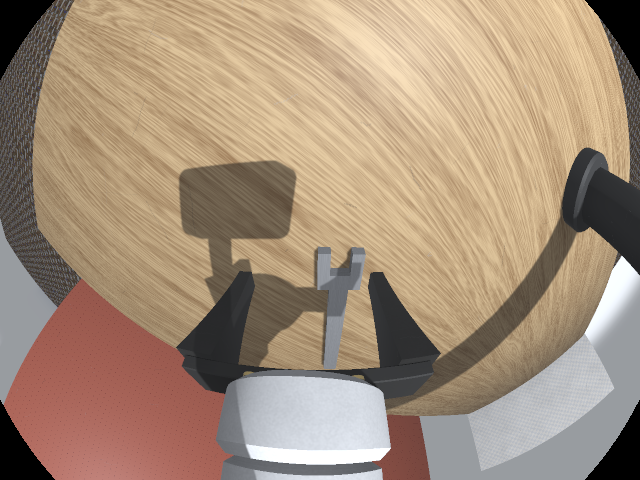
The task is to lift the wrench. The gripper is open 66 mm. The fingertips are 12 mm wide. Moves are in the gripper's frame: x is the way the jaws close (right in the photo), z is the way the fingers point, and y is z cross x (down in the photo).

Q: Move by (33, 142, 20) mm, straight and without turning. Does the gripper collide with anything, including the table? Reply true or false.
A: false

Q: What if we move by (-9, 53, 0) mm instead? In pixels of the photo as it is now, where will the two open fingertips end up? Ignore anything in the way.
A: (256, 331) and (346, 333)

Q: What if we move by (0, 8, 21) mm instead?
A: (262, 266) and (362, 267)
